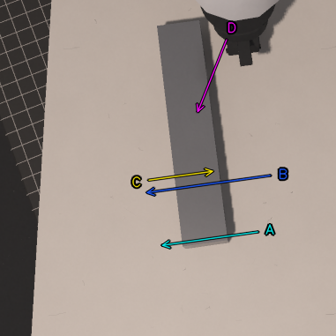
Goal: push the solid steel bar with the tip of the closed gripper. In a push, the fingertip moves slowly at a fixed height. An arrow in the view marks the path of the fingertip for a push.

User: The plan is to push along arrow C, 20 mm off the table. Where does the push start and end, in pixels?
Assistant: From (148, 180) to (212, 171)

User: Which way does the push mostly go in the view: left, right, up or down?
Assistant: right

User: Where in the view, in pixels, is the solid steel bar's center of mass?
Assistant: (192, 133)

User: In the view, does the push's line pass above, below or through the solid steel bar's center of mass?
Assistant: Below it

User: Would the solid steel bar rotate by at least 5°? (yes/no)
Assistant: yes
